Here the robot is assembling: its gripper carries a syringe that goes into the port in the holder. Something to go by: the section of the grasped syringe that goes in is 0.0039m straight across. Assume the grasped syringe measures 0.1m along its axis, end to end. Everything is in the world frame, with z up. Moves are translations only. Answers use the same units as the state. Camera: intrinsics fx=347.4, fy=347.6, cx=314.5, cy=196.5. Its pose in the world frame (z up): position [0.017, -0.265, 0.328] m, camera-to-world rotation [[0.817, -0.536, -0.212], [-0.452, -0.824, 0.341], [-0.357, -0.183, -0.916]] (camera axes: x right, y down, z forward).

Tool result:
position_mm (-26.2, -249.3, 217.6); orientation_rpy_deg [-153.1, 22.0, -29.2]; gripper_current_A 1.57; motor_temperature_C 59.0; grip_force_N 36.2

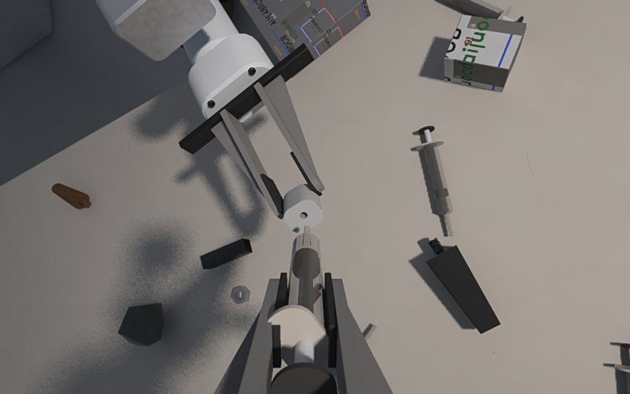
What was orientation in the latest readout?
[-153.1, 22.0, -29.2]
